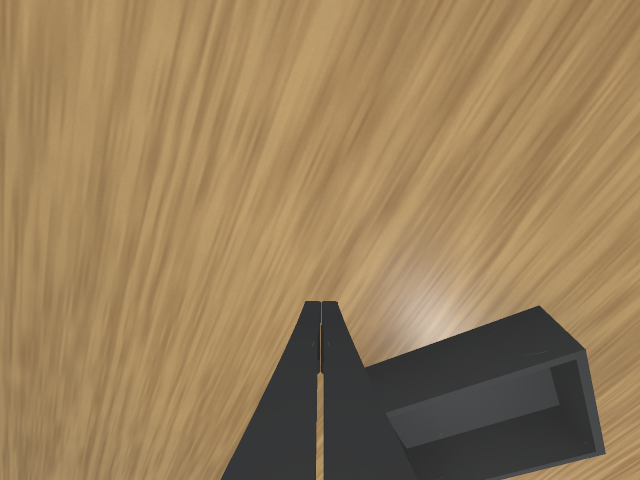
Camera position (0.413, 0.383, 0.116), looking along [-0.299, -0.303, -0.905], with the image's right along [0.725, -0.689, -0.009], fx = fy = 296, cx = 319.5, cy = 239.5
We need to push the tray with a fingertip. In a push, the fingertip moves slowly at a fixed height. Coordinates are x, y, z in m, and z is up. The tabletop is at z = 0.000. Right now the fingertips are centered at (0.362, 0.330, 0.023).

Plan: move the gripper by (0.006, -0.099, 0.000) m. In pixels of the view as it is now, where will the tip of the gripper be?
(470, 420)

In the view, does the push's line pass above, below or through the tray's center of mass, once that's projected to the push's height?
Through it

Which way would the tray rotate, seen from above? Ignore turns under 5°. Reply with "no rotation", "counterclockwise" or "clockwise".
no rotation

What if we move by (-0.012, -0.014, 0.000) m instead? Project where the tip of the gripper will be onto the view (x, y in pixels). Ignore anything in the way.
(323, 344)

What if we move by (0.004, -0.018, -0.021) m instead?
(353, 297)
